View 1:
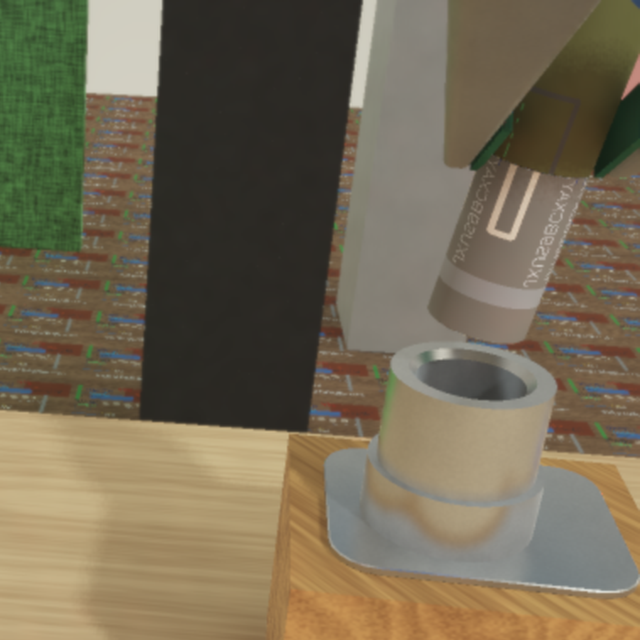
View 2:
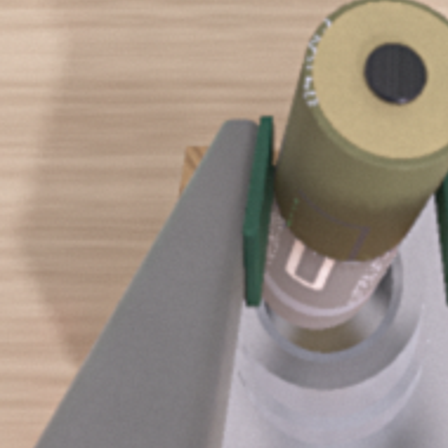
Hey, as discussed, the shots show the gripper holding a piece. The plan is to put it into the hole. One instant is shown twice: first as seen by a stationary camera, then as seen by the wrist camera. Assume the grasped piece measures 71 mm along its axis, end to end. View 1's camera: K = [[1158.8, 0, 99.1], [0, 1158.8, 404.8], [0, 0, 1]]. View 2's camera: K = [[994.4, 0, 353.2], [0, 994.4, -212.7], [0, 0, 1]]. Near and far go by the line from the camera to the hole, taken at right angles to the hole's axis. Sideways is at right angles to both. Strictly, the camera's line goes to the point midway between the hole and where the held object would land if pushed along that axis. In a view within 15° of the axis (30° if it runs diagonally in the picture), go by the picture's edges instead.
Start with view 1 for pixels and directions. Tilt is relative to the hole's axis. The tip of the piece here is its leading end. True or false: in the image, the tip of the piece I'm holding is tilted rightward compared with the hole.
False

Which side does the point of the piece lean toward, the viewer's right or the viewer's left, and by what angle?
The viewer's left, 9.0°

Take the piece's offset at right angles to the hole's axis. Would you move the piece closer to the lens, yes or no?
No

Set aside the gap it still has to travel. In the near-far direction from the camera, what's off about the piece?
It's too near the camera.

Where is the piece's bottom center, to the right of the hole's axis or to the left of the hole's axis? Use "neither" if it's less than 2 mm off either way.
neither

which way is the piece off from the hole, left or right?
left

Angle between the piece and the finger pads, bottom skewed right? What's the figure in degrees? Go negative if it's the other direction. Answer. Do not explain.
-9.1
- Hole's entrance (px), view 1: [472, 373]
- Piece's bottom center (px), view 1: [475, 322]
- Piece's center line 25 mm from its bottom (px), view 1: [517, 211]
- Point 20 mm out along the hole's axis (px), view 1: [489, 287]
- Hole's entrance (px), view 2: [326, 276]
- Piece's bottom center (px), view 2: [315, 259]
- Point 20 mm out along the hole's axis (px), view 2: [324, 237]
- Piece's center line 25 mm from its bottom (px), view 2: [337, 208]
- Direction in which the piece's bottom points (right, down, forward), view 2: [-0.16, 0.65, 0.74]
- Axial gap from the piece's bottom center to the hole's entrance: 12.3 mm
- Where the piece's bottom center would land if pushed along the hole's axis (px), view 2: [317, 282]
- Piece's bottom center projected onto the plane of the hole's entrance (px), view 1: [465, 374]

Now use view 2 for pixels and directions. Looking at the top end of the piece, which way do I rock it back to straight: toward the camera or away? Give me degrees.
Away from the camera, 1.9°
